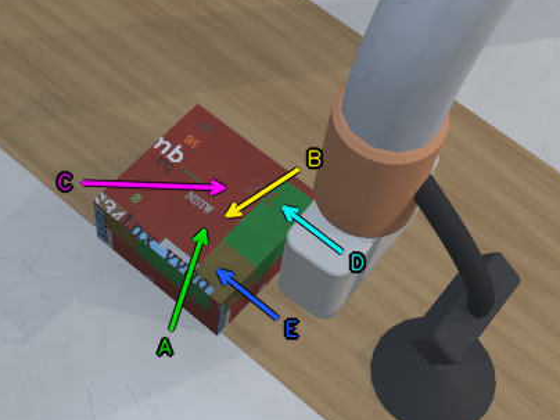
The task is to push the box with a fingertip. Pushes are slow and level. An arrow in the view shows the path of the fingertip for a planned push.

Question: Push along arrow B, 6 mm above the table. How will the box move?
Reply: It slides along with almost no turn.
